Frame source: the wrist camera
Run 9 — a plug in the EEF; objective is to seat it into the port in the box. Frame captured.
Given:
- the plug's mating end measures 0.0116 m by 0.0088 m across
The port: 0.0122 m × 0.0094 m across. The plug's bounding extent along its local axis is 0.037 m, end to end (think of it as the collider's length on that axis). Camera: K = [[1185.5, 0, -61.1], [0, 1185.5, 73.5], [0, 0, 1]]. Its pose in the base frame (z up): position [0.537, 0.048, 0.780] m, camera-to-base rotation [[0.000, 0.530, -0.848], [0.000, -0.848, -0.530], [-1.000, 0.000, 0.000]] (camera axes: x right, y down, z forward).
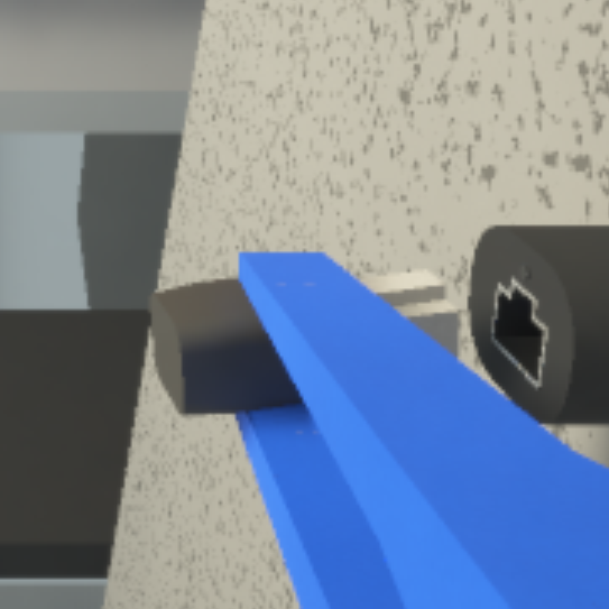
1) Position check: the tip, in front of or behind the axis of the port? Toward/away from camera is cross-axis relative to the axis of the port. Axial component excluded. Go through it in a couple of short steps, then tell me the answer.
Tip at (437, 315), port at (518, 334)
Gap along the axis ≈ 8.2 mm
Pushed straight in, it lands at (499, 315)
Its miss has a component of 16.4 px away from the viewer
Scale that way ≈ 3.59 px/mm
Offset = 16.4 / 3.59 = 4.6 mm
Final answer: Behind

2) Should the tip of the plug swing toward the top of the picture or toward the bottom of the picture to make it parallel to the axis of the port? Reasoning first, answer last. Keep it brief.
Tip at (437, 315)
30 mm back along its center line: (217, 345)
If it were straight, that would be at (212, 315)
The difference has a component of 30.5 px toward the bottom of the picture
At about 7.74 px/mm, that's 30.5 / 7.74 = 3.9 mm
Its rear end leans asin(3.9 / 30) = 7° that way, so its tip points toward the top of the picture
Final answer: Down

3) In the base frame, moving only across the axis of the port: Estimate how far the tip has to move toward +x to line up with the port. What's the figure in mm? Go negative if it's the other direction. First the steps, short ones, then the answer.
Move toward the bottom of the picture ≈ 2.5 mm, along [0.69, -0.72, 0.00]
Move away from the viewer ≈ -4.6 mm, along [-0.72, -0.69, 0.00]
x: 2.5 × 0.69 + -4.6 × -0.72 = 5.0 mm
Final answer: 5.0

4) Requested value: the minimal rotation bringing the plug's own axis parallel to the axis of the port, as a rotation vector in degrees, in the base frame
[-4, -7, 0]

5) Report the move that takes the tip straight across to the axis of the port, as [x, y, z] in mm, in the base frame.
[5.0, 1.4, 0.0]

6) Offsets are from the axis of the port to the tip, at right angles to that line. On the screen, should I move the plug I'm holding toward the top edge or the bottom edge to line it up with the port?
bottom

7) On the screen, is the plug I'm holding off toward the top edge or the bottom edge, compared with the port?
top

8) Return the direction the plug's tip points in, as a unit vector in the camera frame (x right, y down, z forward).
[0.99, -0.12, 0.06]
